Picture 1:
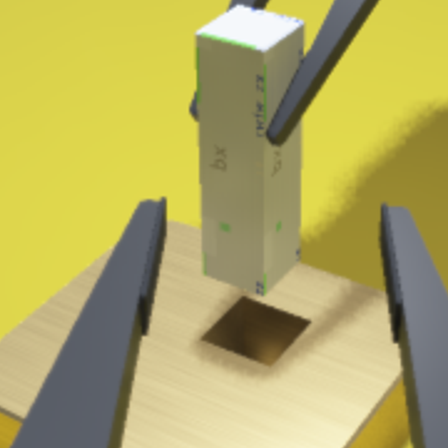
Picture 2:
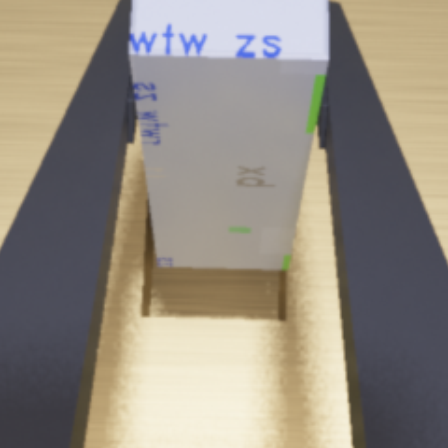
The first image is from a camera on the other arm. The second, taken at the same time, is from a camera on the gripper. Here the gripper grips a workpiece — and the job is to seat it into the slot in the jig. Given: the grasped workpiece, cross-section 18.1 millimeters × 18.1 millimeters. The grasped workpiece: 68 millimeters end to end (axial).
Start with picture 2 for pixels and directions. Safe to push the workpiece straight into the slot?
Yes. It's lined up and straight, so push it straight in.
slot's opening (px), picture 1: [256, 330]
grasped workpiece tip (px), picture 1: [251, 269]
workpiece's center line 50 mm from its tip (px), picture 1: [250, 96]
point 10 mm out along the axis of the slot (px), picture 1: [256, 300]
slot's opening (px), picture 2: [215, 248]
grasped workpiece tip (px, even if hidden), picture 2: [224, 207]
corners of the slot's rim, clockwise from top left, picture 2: [148, 179], [287, 183], [286, 320], [140, 316]
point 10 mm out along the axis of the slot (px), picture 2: [215, 228]
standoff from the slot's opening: 20 mm
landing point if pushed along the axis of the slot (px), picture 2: [223, 248]
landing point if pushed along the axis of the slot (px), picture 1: [252, 328]
